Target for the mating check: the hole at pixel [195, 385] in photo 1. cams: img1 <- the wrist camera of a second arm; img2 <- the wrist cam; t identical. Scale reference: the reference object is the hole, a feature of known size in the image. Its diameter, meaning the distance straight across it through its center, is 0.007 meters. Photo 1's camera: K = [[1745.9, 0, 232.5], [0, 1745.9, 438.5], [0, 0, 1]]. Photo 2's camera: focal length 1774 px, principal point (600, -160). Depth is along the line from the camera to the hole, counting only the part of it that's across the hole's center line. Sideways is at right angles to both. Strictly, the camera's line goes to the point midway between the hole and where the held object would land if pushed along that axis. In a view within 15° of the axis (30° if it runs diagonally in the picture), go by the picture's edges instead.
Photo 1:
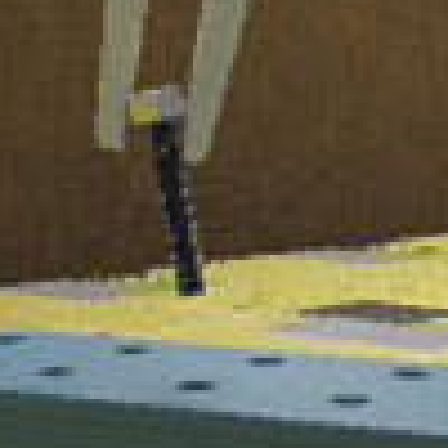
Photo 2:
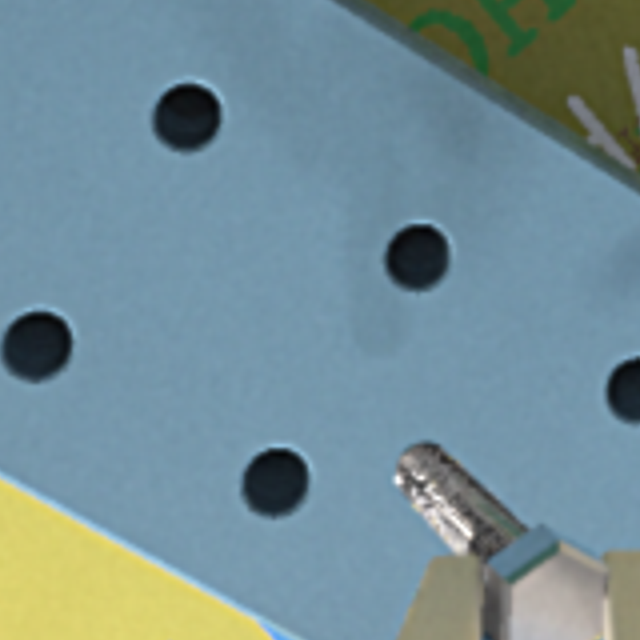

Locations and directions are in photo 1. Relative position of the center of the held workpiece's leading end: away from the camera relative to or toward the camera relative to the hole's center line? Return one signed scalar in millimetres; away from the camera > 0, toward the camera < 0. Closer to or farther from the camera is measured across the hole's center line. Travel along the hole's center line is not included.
18

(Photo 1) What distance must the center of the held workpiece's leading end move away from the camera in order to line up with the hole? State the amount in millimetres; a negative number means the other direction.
-18
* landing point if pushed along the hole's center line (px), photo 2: (407, 427)
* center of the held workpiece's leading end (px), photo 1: (193, 294)
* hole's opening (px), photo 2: (419, 256)
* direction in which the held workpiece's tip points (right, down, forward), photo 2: [-0.39, 0.02, 0.92]
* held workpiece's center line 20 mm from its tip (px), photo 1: (172, 186)

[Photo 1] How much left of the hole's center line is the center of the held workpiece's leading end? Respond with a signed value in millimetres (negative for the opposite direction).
0
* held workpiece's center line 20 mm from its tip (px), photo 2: (488, 537)
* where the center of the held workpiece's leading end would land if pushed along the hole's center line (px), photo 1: (193, 367)
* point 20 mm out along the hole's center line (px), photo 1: (194, 271)

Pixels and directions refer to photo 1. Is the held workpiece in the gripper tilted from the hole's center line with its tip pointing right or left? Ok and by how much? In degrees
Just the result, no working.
right, 11 deg

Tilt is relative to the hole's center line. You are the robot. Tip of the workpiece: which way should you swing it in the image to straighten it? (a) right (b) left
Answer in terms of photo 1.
b
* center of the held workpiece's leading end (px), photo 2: (422, 469)

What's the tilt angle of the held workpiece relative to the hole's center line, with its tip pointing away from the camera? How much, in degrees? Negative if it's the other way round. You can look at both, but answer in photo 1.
2

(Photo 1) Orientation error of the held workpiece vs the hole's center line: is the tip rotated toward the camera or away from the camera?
away
